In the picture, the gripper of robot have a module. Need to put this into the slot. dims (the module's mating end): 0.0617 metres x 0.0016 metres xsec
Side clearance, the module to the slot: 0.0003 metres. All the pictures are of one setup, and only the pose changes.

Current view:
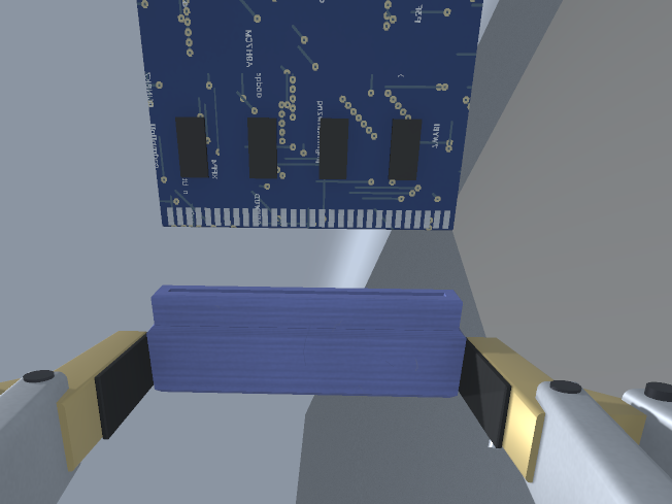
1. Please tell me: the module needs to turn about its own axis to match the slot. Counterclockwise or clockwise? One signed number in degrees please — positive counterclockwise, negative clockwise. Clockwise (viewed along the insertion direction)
0
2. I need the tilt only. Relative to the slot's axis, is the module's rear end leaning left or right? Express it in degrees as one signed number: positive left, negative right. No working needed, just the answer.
0
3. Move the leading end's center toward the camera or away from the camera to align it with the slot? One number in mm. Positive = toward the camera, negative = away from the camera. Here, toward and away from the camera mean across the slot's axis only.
0.0
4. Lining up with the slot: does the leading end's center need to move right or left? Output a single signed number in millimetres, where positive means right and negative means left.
0.0
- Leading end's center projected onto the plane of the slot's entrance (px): (306, 292)

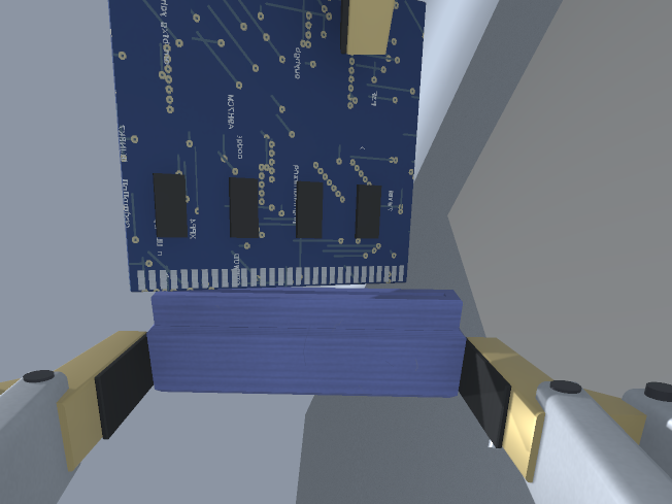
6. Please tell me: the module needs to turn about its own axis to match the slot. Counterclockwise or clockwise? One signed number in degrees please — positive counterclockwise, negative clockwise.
-26
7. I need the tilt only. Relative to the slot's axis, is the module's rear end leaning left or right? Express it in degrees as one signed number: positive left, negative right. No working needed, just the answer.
-1
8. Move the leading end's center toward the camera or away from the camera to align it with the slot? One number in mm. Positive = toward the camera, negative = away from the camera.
-6.4
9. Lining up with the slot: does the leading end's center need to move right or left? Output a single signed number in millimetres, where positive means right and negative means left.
5.1
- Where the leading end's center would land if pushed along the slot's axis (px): (283, 301)

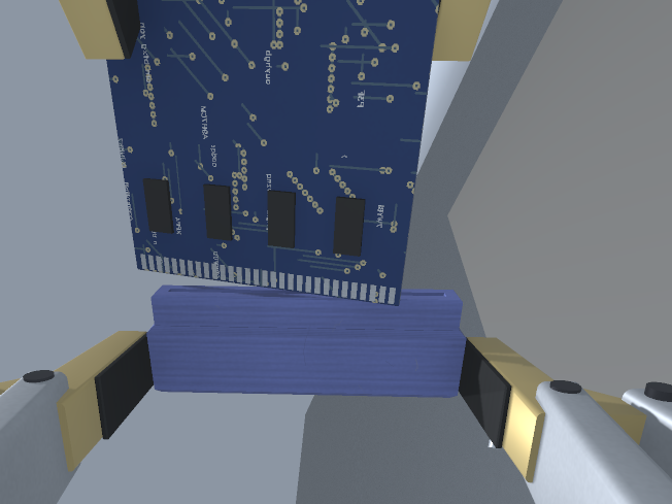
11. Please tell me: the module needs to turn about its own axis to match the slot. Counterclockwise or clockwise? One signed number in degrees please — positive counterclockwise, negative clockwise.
15
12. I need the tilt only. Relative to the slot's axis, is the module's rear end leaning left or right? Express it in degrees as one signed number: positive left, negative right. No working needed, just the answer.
-1
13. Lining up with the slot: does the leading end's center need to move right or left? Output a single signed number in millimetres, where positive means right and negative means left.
10.1
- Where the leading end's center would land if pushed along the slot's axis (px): (261, 292)

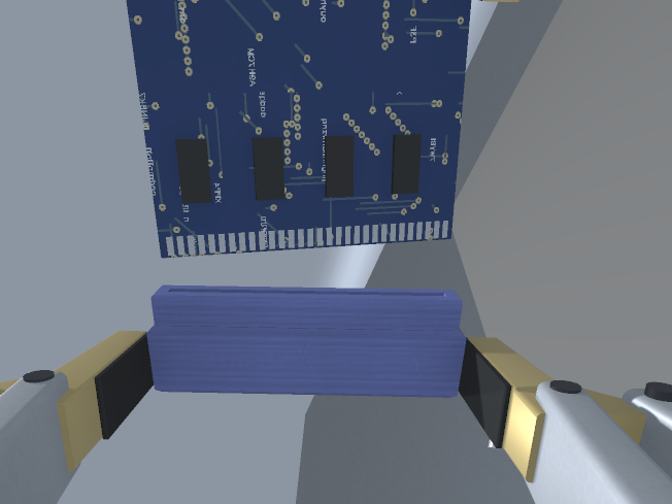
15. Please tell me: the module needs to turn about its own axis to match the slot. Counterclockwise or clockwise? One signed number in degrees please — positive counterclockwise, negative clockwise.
-15
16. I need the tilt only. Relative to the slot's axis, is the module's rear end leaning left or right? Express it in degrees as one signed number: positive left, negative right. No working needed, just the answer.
2
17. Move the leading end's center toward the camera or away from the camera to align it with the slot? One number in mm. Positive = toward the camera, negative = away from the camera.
-4.4
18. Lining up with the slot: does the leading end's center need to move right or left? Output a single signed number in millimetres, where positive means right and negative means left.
-1.5
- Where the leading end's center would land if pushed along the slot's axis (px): (312, 298)
